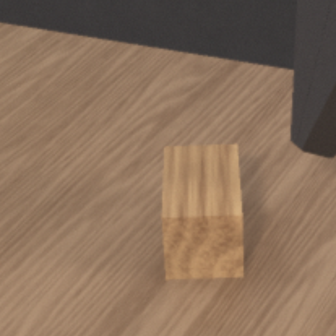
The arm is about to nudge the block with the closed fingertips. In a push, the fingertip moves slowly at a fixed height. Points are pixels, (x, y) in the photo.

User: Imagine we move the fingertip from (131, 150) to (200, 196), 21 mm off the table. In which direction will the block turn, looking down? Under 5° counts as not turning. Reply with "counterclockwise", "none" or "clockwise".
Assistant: clockwise
